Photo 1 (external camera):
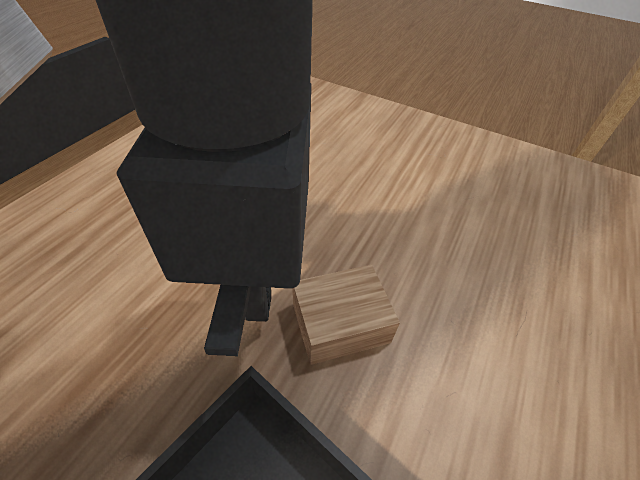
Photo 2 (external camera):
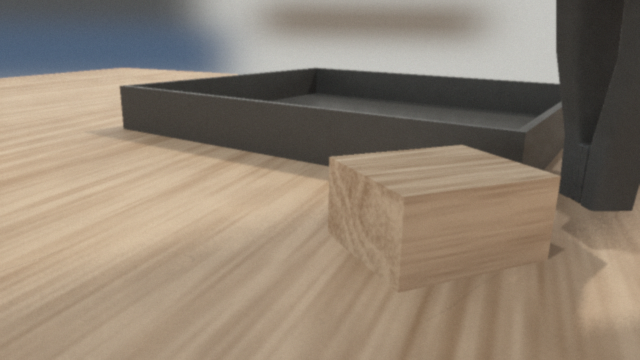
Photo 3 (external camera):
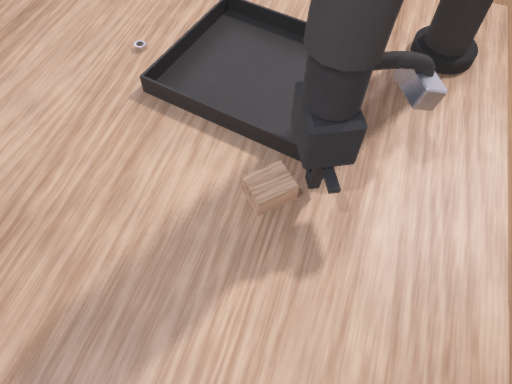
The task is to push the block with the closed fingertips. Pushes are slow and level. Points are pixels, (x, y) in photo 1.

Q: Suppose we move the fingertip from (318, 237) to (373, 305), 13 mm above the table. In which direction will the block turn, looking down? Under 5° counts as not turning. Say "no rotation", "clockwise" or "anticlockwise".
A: clockwise
